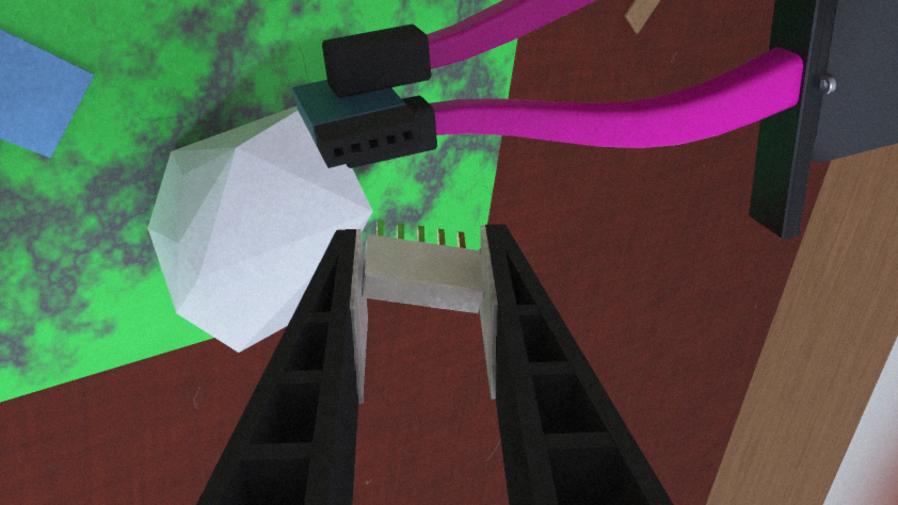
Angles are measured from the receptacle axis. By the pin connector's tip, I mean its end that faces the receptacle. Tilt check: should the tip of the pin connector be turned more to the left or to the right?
left
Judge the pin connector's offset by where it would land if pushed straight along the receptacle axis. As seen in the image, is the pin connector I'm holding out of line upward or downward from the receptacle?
downward
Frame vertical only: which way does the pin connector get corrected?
Toward the top
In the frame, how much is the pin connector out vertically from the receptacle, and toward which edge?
6 mm, toward the bottom edge
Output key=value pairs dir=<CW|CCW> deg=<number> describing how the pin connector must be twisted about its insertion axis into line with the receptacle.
dir=CCW deg=17
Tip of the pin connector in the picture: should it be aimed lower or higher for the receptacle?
lower
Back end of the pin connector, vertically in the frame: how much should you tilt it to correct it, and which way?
2°, up
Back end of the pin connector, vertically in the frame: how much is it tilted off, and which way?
2°, down
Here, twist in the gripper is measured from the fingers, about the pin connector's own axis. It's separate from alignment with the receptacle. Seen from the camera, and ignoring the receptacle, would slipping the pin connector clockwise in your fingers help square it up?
No
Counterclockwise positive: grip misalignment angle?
-12°
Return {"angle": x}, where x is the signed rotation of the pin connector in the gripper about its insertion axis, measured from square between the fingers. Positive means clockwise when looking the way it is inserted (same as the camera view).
{"angle": 12}
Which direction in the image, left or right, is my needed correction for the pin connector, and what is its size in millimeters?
Left, 2 mm
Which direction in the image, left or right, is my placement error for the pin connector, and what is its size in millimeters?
Right, 2 mm
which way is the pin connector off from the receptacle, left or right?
right
